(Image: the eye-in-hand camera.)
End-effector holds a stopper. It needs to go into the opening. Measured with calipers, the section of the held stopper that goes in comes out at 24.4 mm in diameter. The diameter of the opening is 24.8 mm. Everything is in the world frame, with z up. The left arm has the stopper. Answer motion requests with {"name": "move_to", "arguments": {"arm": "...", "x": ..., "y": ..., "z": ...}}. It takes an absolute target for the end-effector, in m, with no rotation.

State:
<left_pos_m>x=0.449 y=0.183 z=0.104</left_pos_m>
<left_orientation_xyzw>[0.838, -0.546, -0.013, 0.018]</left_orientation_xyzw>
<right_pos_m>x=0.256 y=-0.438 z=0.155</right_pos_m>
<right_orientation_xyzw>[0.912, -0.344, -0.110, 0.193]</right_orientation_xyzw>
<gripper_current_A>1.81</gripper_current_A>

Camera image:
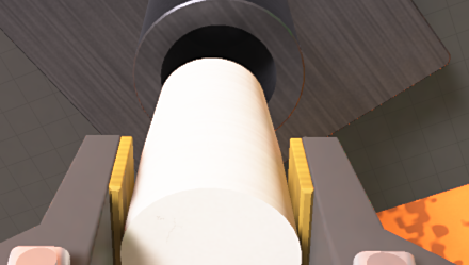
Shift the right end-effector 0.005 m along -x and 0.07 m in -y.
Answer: {"name": "move_to", "arguments": {"arm": "right", "x": 0.251, "y": -0.508, "z": 0.155}}
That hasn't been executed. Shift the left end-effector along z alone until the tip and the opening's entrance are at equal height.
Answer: {"name": "move_to", "arguments": {"arm": "left", "x": 0.449, "y": 0.183, "z": 0.093}}
